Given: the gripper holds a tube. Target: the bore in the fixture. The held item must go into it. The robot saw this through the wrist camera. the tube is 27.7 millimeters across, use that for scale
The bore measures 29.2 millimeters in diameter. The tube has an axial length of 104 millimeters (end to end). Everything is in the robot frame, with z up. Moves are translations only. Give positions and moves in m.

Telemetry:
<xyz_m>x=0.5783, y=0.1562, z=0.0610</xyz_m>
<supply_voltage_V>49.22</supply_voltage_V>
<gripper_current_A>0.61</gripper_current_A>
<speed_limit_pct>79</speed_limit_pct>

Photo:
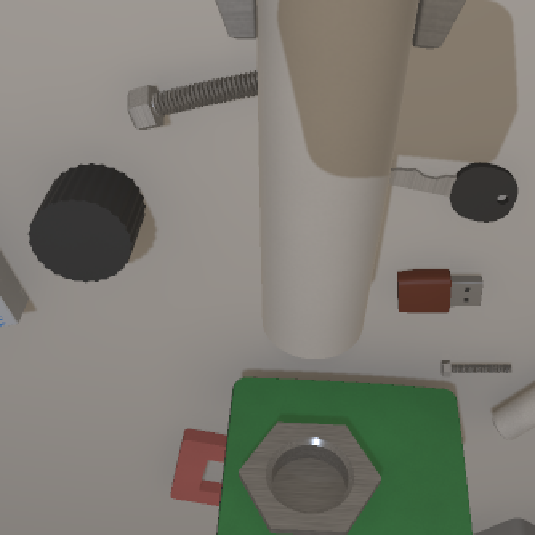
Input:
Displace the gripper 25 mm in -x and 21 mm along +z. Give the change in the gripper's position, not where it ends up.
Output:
x=-0.0250, y=0.0000, z=0.0210
